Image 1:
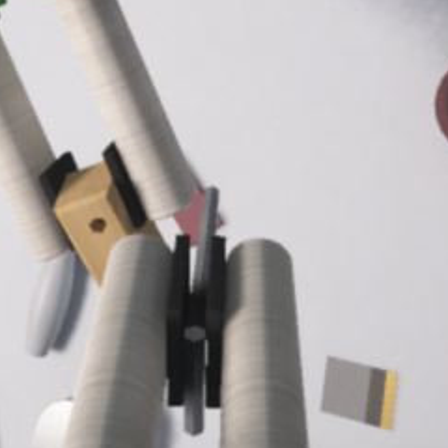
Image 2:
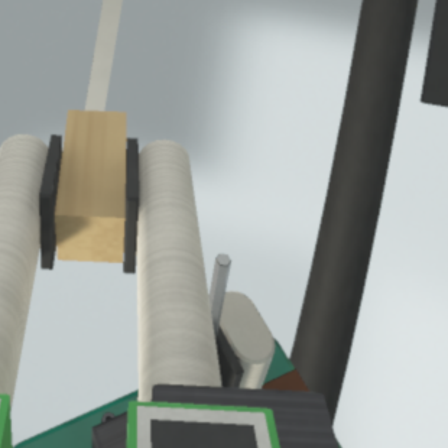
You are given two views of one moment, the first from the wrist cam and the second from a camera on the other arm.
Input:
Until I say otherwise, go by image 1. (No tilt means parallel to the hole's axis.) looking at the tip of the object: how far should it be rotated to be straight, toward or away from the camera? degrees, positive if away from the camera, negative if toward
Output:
-2°
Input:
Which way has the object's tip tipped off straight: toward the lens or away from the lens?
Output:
Away from the lens, by 2°.
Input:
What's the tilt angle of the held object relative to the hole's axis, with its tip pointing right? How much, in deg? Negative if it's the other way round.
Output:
+2
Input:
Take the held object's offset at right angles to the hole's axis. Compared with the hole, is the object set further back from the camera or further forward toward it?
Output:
Further forward
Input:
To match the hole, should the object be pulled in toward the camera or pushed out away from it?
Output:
Pushed out
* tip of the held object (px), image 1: (212, 192)
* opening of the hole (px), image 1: (98, 226)
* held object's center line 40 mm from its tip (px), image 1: (197, 319)
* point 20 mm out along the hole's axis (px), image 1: (81, 285)
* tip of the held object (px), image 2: (223, 259)
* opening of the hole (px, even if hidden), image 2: (97, 234)
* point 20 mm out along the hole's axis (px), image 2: (97, 286)
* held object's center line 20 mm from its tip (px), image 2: (213, 312)
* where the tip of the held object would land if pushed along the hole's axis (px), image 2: (226, 245)
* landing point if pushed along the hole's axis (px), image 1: (213, 179)
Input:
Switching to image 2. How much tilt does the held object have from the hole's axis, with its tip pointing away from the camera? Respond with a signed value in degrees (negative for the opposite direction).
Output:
+3
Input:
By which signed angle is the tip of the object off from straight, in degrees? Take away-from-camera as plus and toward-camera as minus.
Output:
+3°
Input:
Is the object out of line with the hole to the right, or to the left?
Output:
right
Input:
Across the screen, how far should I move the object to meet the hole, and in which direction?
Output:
27.1 mm to the left
